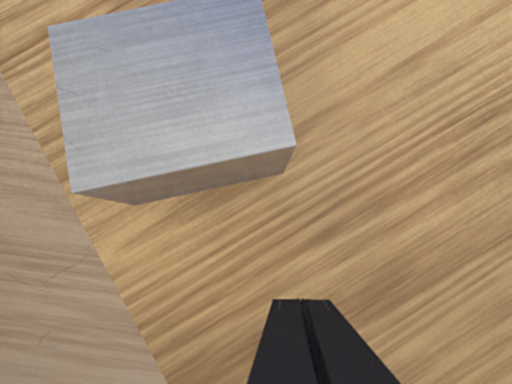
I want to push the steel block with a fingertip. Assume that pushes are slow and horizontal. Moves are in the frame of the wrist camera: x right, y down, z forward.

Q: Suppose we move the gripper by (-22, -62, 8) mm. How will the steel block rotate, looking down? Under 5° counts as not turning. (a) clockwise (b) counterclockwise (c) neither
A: b

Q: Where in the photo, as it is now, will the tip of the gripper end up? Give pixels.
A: (240, 133)

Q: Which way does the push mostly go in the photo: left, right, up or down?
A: up

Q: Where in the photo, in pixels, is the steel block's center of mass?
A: (186, 112)
